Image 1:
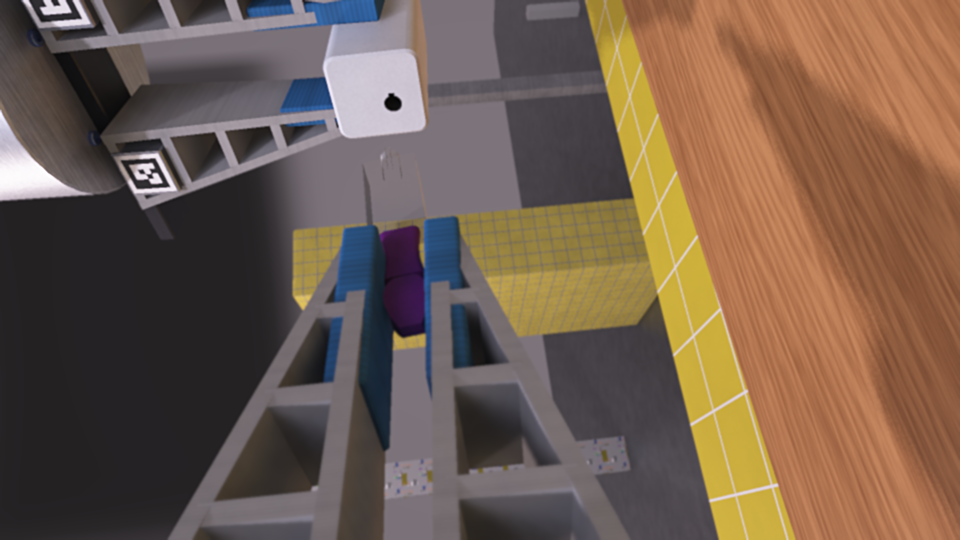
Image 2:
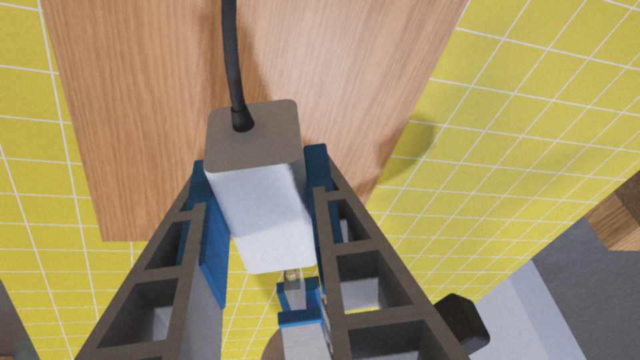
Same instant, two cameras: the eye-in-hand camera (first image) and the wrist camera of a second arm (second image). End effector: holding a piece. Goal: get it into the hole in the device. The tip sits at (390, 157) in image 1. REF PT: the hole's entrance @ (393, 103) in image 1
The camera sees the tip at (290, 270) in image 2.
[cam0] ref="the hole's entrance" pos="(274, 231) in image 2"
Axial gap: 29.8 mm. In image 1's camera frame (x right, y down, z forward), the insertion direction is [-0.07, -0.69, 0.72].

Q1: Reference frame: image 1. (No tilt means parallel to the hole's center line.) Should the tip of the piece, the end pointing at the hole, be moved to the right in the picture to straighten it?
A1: Yes
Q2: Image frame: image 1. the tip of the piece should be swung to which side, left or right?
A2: right
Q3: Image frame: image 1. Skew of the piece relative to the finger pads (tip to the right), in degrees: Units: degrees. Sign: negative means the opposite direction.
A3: -5.8
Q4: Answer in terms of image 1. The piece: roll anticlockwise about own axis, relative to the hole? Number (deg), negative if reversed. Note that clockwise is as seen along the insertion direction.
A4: 2.8
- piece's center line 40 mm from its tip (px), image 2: (300, 303)
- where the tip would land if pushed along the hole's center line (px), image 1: (393, 97)
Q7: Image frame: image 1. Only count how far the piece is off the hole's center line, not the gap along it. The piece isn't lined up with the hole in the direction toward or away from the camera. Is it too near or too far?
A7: Too near
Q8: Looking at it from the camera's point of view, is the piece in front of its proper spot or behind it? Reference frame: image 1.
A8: front
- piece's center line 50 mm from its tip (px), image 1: (408, 301)
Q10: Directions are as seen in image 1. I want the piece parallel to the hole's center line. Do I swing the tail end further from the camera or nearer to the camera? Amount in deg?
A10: further, 1.2°
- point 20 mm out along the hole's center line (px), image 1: (391, 142)
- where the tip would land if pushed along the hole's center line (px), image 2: (279, 230)
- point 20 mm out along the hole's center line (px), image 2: (282, 260)
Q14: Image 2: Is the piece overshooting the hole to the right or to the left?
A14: right
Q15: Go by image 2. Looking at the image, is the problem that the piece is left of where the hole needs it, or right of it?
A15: It's right of it.
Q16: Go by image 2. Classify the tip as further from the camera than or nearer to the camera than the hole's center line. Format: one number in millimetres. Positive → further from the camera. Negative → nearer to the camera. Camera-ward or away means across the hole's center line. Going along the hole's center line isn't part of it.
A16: 0
